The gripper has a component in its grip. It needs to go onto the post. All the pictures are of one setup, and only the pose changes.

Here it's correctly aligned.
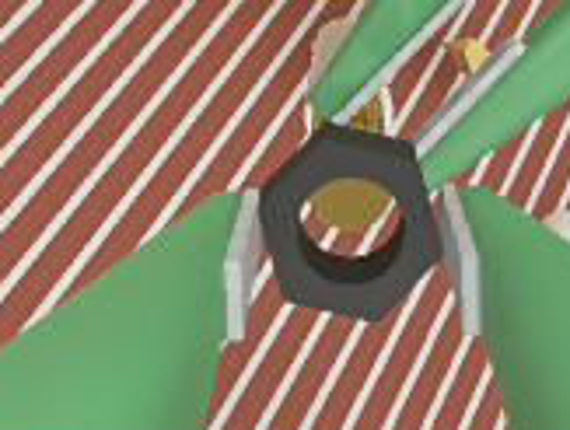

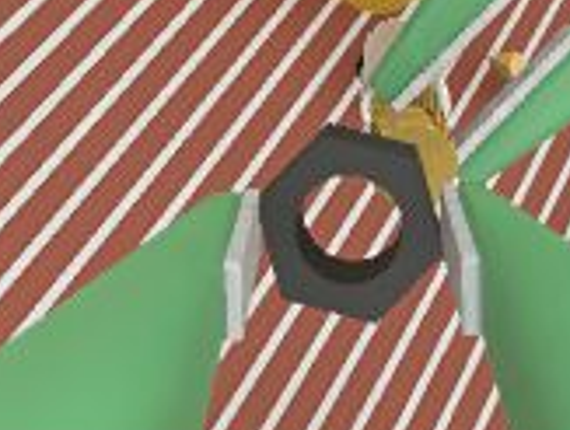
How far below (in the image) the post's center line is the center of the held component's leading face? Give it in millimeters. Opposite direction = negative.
4.3

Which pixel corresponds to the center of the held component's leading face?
(353, 209)

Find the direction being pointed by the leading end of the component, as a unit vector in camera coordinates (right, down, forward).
[0.04, 0.01, 1.00]

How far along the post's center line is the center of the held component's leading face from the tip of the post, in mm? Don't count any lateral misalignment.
Hard to tell from nearly end-on: roughly 6 to 28 mm. A look from the side would help.

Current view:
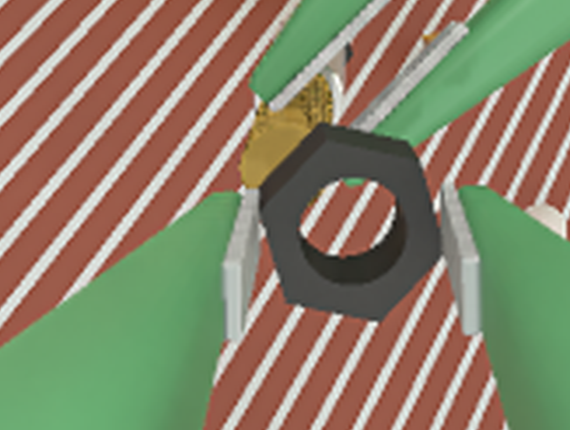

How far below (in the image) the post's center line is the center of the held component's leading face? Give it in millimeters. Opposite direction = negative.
3.5

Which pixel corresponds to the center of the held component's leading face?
(345, 206)

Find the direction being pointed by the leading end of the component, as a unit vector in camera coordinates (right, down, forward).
[-0.11, -0.05, 0.99]

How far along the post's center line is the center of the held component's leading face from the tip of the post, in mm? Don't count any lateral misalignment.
Hard to tell from nearly end-on: roughly 4 to 26 mm. A look from the side would help.

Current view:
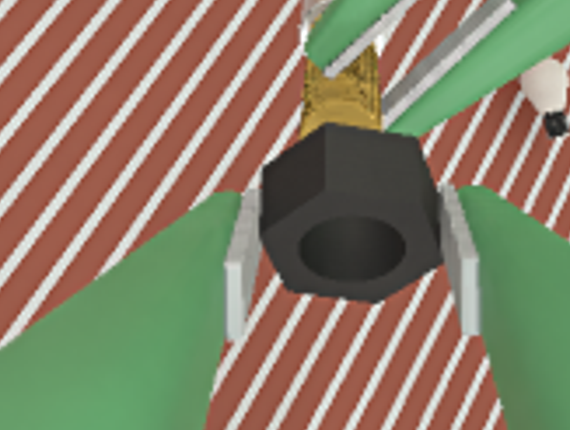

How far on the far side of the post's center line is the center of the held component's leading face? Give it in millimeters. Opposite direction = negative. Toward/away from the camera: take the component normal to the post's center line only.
-4.6

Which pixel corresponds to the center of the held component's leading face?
(351, 179)

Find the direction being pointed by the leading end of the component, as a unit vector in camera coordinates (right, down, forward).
[-0.02, -0.62, 0.79]

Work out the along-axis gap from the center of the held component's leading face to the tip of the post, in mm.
25.6 mm

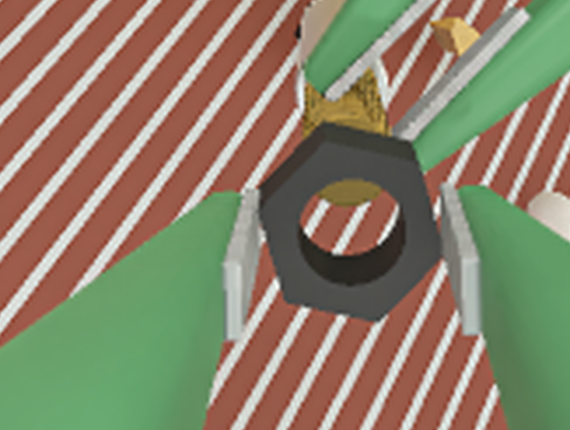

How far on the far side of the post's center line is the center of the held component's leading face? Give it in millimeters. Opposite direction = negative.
6.7

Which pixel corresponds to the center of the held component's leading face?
(347, 205)

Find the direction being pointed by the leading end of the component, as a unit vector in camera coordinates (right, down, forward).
[-0.06, -0.07, 1.00]

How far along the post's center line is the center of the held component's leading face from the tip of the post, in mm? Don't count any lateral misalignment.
Hard to tell from nearly end-on: roughly 0 to 17 mm. A look from the side would help.

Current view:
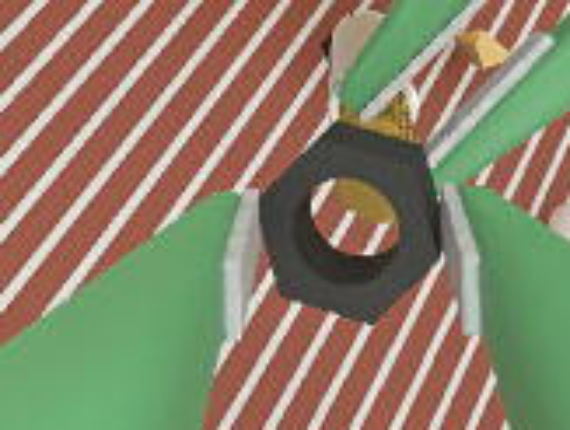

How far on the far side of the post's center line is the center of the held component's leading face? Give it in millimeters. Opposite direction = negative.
0.6

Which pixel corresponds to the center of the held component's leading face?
(360, 206)

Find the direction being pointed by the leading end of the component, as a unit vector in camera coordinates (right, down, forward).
[0.17, -0.06, 0.98]

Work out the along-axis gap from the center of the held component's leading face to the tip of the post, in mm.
12.6 mm

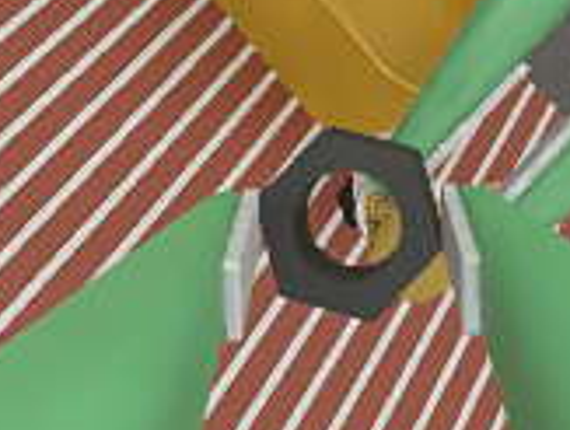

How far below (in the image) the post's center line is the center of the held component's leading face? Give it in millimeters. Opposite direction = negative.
-8.7

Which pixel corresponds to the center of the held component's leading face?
(357, 214)

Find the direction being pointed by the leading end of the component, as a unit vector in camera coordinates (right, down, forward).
[0.12, 0.11, 0.99]

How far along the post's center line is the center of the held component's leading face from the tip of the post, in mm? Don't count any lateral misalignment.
Hard to tell from nearly end-on: roughly 5 to 28 mm. A look from the side would help.

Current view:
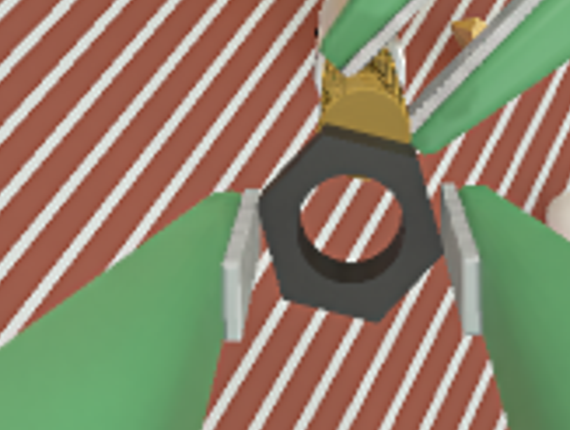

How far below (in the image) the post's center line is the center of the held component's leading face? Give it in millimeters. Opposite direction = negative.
11.7

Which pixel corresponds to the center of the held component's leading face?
(350, 210)

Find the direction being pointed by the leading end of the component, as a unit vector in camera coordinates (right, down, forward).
[-0.01, 0.03, 1.00]

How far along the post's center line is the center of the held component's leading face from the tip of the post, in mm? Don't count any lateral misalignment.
Hard to tell from nearly end-on: roughly 0 to 19 mm. A look from the side would help.
